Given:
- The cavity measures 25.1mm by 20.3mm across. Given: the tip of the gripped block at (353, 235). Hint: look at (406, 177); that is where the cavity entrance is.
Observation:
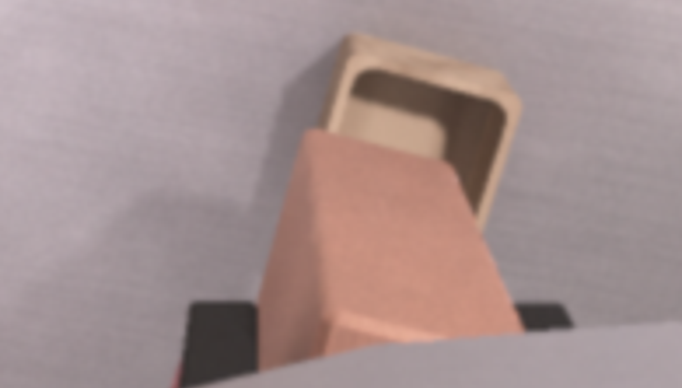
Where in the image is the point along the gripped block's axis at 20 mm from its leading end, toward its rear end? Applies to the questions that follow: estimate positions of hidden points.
(363, 292)
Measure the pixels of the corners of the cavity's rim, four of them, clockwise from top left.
(357, 62), (513, 104), (454, 287), (303, 247)
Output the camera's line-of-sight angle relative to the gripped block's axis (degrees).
17
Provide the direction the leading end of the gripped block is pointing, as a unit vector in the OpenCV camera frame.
[0.01, -0.25, 0.97]
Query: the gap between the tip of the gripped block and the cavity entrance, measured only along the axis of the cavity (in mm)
24.1
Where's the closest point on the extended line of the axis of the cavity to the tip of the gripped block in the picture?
(424, 231)
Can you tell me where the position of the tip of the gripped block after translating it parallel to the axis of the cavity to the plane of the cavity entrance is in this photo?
(343, 180)
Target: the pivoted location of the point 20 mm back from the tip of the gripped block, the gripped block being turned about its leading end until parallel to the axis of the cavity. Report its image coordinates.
(363, 292)
